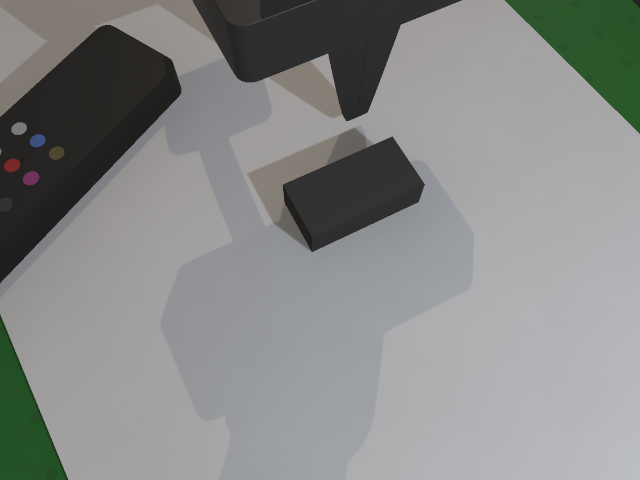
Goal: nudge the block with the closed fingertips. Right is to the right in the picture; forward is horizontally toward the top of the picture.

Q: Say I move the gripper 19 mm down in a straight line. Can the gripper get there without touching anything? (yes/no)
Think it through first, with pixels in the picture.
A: Path of the gripper's tip: (354, 115) to (352, 136)
Height above the table: 7 mm to -12 mm
After 7 mm, a finger hits the table at (363, 122).
Answer: no
